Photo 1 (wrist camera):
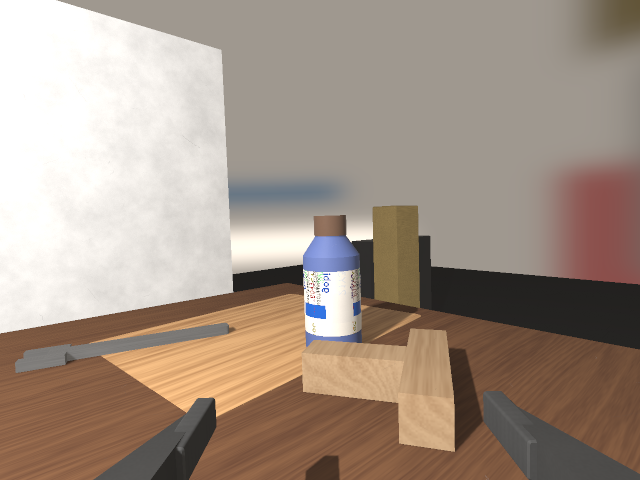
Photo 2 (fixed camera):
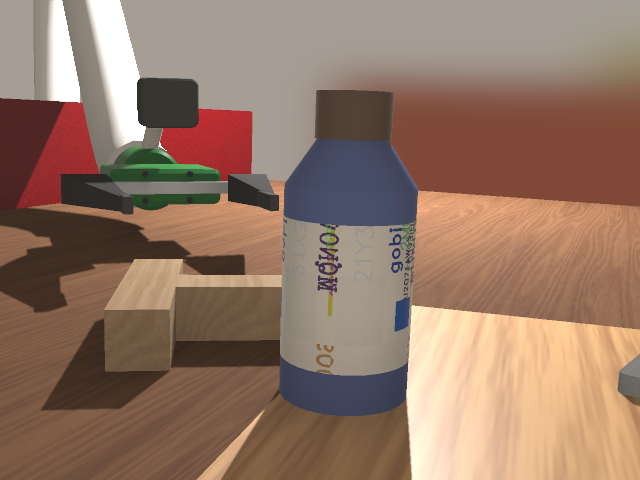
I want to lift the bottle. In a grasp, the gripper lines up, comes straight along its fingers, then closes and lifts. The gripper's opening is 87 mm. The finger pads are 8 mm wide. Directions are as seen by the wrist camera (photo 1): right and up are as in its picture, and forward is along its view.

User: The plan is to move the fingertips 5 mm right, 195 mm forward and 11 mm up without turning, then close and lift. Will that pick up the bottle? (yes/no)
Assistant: yes

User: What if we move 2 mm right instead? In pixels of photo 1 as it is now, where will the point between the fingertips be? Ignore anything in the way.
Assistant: [356, 409]

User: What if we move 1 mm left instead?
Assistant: [345, 409]

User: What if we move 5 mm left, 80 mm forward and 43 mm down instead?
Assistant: [328, 421]

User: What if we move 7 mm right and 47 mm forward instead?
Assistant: [355, 361]
